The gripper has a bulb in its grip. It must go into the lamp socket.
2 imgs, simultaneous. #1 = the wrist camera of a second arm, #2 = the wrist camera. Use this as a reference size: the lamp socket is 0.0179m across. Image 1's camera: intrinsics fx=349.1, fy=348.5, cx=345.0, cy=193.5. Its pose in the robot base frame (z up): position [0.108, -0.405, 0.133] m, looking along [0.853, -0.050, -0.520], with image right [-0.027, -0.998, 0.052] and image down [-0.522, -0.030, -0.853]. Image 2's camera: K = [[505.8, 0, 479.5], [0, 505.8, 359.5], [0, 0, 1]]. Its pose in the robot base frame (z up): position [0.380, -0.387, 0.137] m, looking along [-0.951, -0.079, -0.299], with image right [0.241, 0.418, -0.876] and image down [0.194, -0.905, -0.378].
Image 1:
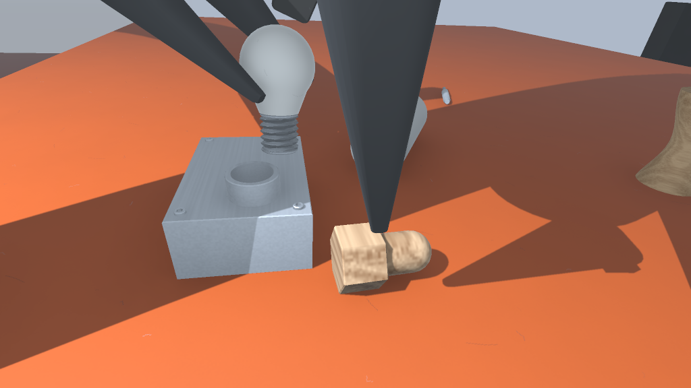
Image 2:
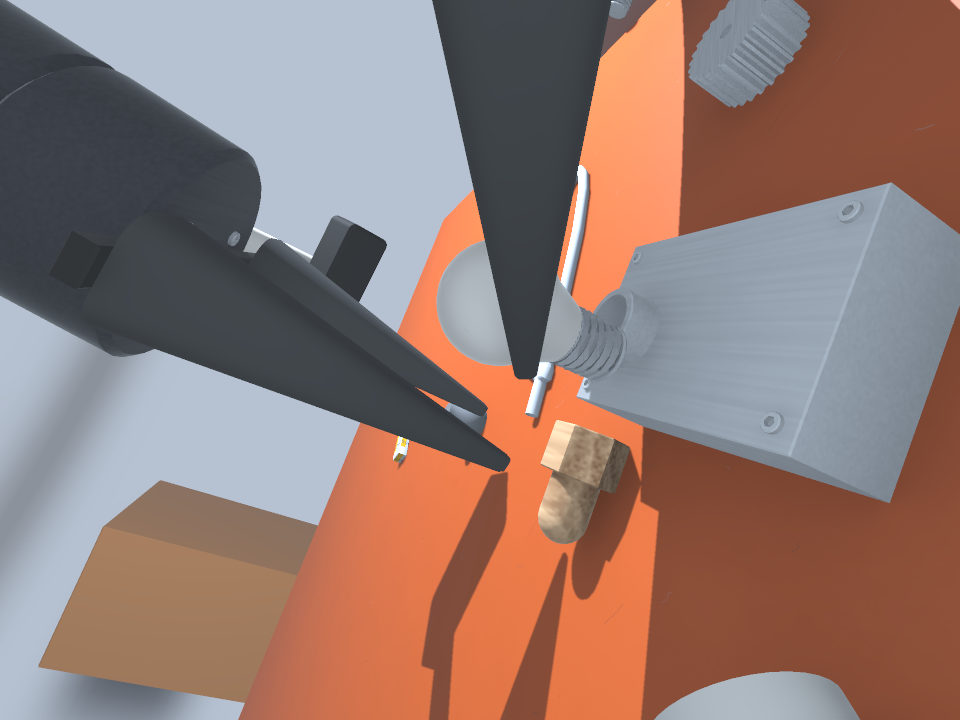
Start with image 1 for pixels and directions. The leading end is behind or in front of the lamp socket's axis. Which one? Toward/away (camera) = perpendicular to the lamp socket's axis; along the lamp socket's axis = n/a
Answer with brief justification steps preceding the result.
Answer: Image 1: leading end at (279, 150), lamp socket at (252, 172)
Image 2: leading end at (605, 354), lamp socket at (606, 321)
Let g be the gap along the axis, d the offset away from image 1's camera, and s the offset to the right in image 1
s ≈ 12.5 mm
In image 1 it looks 9.1 mm out along the axis: 0.89 g + 0.46 d - 0.02 s = 9.1
In image 2 it looks -3.9 mm out along the axis: 0.88 g - 0.45 d - 0.14 s = -3.9
Solving: g = 4.0 mm, d = 12.6 mm
Answer: behind
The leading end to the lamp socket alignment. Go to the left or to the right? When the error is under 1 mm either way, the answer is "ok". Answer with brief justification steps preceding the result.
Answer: Leading end at (279, 150), lamp socket at (252, 172)
Gap along the axis ≈ 4.0 mm
Pushed straight in, it lands at (280, 158)
Its miss has a component of 28.9 px to the right
Scale that way ≈ 2.32 px/mm
Offset = 28.9 / 2.32 = 12.5 mm
Answer: left
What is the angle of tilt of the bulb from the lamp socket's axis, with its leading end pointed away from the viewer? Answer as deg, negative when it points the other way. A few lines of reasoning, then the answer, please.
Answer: If it were straight, the bulb would be seen about 66° from end-on
It's seen about 75° from end-on
Its tail end leans 75 - 66 = 9° away from the viewer, so its leading end points toward the viewer
Answer: -9
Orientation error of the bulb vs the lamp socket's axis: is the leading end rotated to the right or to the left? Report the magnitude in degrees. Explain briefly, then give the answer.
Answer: Leading end at (279, 150)
50 mm back along its center line: (277, 29)
If it were straight, that would be at (273, 29)
The difference has a component of 4.1 px to the right
At about 2.6 px/mm, that's 4.1 / 2.6 = 1.6 mm
Its tail end leans asin(1.6 / 50) = 2° that way, so its leading end points to the left
Answer: 2 deg left
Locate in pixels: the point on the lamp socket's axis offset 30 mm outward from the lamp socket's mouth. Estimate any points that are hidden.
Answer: (245, 102)
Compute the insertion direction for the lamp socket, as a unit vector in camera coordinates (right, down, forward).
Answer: [-0.05, 0.85, 0.52]
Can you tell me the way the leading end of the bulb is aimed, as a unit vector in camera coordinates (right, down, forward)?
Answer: [-0.05, 0.93, 0.38]
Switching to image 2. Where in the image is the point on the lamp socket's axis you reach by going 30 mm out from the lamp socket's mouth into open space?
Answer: (523, 279)
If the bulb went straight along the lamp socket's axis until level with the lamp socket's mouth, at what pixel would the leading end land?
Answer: (616, 359)
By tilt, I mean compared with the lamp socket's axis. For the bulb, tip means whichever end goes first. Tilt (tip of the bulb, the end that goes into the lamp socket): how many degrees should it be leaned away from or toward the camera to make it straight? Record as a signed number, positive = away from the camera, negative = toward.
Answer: -9°
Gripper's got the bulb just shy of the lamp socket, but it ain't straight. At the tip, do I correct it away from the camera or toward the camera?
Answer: Toward
